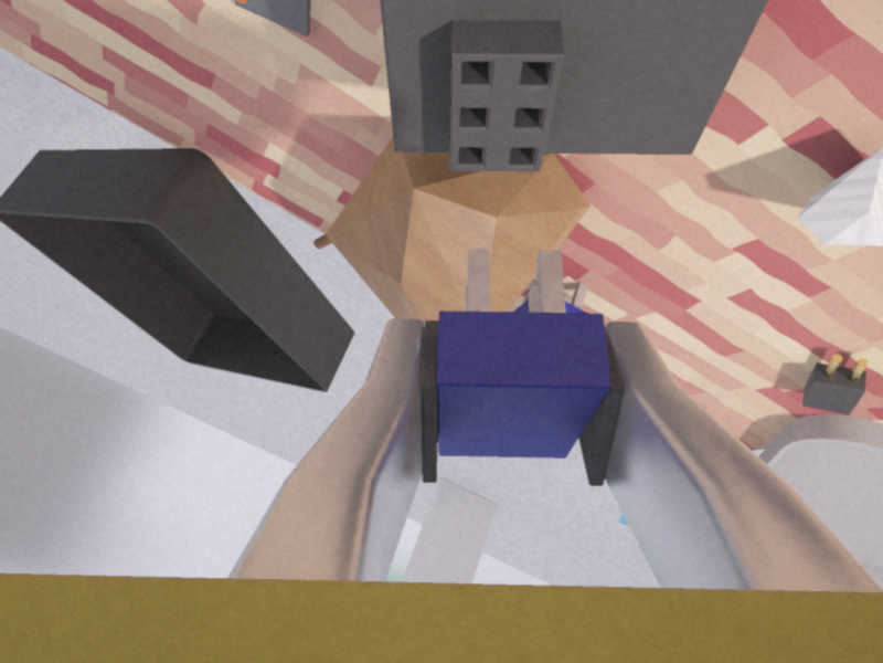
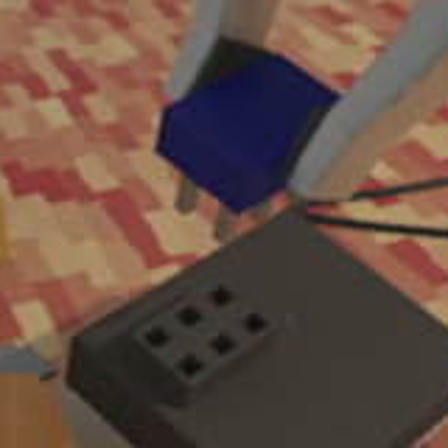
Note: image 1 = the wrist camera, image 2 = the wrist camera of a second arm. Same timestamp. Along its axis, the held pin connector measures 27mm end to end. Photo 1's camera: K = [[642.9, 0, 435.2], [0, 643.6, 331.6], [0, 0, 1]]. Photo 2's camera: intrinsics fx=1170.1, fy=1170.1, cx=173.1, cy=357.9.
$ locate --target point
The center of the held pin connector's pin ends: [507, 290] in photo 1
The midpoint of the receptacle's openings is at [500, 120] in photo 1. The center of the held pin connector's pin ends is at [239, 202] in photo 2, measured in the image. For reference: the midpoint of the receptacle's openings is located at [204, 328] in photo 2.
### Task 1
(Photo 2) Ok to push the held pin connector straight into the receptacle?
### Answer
Yes. It's lined up and straight, so slide it straight in.
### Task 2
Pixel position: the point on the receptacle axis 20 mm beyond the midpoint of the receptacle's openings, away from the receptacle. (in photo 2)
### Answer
[219, 273]
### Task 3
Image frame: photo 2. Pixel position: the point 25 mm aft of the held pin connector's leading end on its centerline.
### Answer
[262, 114]
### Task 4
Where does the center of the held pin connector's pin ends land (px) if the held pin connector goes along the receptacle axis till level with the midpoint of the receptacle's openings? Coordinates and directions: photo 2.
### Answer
[205, 328]
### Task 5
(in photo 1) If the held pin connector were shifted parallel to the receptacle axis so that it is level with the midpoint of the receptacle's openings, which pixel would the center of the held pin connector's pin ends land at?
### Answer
[501, 120]
